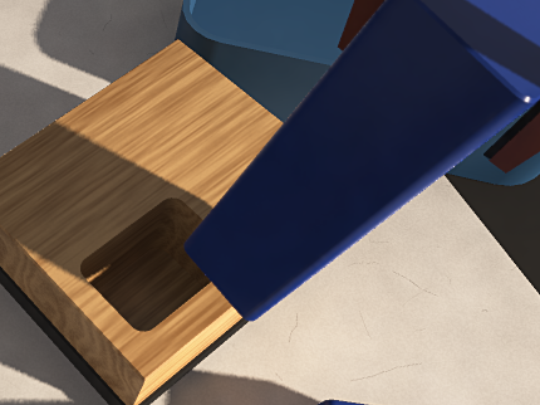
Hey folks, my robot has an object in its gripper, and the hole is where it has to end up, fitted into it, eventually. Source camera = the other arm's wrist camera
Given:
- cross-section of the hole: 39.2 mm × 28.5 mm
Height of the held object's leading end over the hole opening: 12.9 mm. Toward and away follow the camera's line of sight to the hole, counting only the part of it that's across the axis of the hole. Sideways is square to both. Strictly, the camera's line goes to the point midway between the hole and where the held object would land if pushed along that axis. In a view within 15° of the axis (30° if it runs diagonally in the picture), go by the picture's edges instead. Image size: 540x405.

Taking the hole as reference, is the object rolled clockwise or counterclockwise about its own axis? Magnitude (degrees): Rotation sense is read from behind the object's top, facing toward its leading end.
clockwise, 1 deg
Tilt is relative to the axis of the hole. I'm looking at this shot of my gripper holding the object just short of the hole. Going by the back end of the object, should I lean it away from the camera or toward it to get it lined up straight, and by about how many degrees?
Toward the camera, 12°
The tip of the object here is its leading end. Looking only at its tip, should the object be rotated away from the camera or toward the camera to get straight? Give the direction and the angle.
Away from the camera, 12°
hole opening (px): (158, 261)
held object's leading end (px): (255, 256)
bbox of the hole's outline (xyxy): [74, 192, 243, 337]
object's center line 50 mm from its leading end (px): (425, 95)
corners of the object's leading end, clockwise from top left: (180, 246), (262, 197), (324, 265), (247, 324)
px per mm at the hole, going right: 3.5
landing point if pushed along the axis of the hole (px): (240, 280)
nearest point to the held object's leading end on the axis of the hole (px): (167, 236)
